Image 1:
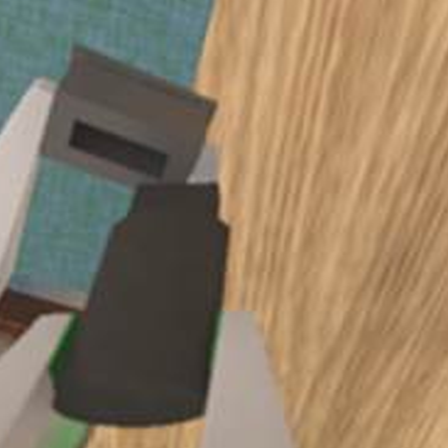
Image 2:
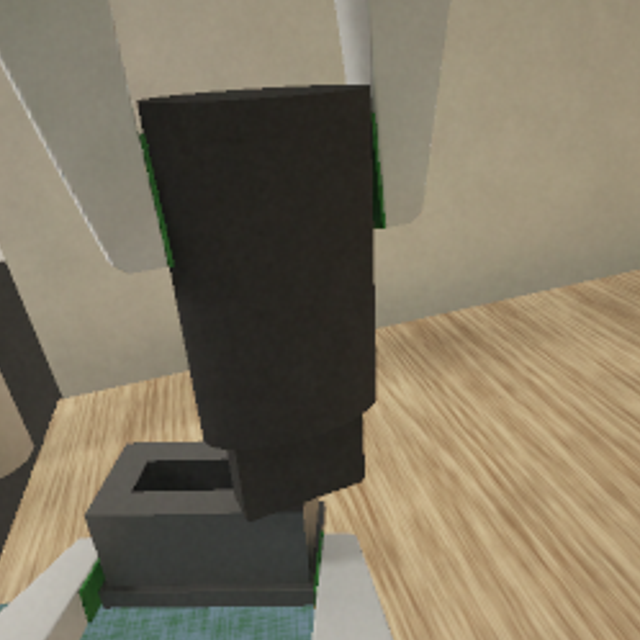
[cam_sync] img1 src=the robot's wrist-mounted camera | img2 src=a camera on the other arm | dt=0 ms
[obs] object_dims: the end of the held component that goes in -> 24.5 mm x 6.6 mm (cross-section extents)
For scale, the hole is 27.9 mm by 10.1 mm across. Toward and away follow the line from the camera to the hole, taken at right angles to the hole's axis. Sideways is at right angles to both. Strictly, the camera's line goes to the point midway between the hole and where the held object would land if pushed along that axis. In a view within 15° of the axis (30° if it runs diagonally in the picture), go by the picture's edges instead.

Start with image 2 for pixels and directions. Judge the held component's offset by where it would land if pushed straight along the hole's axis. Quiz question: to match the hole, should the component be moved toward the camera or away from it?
Away from it

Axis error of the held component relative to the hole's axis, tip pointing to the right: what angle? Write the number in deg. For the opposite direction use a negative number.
0

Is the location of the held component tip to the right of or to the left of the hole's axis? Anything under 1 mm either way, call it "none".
Right

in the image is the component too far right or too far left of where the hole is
too far right

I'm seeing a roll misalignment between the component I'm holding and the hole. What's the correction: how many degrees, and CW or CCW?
28° CW

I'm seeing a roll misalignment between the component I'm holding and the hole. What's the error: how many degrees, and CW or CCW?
28° CCW

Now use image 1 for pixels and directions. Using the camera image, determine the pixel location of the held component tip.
(179,191)

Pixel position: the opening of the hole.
(120,151)

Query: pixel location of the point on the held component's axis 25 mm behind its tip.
(166,250)

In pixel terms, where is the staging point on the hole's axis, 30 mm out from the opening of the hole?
(93,221)

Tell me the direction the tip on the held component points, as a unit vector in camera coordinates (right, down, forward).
[0.00, -0.63, 0.78]

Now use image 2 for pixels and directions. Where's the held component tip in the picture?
(301,492)

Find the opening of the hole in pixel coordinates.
(207,474)

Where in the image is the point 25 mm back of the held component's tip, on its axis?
(290,380)

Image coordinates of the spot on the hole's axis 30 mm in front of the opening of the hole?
(181,342)

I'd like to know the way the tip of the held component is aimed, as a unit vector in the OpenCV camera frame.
[0.03, 0.86, 0.50]

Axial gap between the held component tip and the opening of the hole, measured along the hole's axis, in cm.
0.0 cm

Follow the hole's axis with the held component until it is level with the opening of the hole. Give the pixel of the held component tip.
(301,492)

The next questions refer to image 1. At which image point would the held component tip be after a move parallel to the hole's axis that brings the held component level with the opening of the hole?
(179,190)
